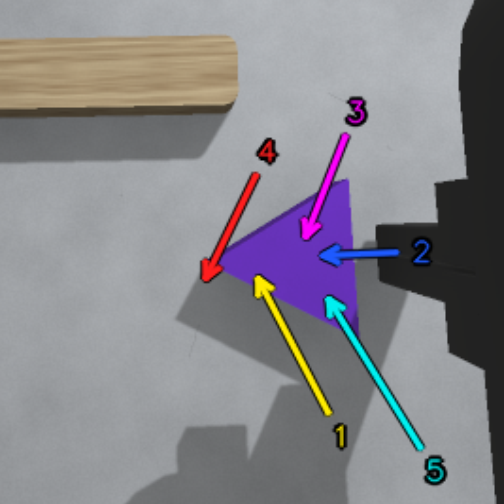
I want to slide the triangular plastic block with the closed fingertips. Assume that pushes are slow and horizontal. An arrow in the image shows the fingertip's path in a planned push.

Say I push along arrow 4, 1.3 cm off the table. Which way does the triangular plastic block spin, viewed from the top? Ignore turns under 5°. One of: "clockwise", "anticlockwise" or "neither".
anticlockwise

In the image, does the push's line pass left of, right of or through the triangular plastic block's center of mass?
Left of it

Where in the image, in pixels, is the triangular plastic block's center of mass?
(299, 257)

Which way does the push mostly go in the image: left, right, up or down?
down

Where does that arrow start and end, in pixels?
From (255, 175) to (205, 278)
